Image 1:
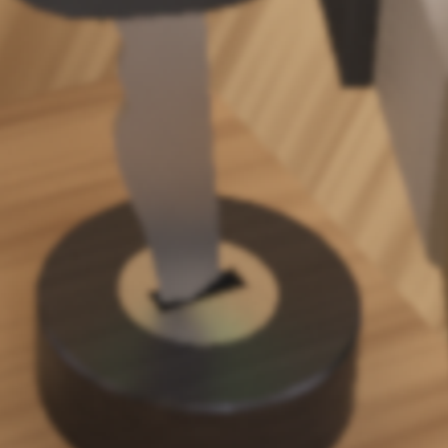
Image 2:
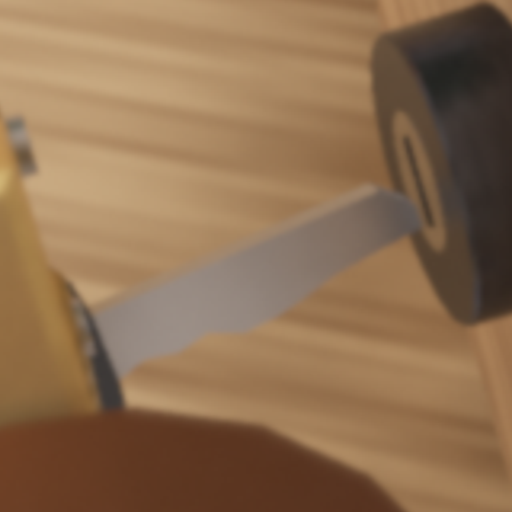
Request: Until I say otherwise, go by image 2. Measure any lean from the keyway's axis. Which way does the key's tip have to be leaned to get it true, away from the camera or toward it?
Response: Toward
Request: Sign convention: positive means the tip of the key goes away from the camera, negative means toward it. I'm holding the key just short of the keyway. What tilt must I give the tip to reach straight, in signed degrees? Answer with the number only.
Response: -4
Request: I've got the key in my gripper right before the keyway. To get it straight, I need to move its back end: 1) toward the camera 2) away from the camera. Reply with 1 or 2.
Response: 2
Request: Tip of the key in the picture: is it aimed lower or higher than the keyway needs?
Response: higher
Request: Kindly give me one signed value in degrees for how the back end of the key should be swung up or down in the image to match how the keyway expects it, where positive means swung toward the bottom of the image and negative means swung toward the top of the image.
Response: -8°
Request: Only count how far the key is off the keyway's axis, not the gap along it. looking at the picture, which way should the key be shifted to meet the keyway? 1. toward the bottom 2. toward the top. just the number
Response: 2
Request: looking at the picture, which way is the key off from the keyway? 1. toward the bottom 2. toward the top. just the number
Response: 1
